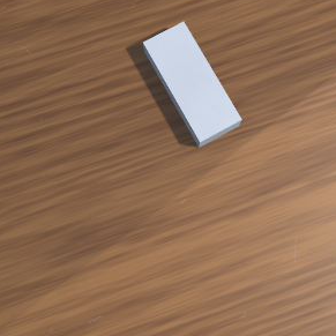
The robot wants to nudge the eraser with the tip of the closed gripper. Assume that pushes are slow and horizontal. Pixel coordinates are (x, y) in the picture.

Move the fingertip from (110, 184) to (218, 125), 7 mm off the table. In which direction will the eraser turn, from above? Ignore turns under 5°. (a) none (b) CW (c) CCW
c
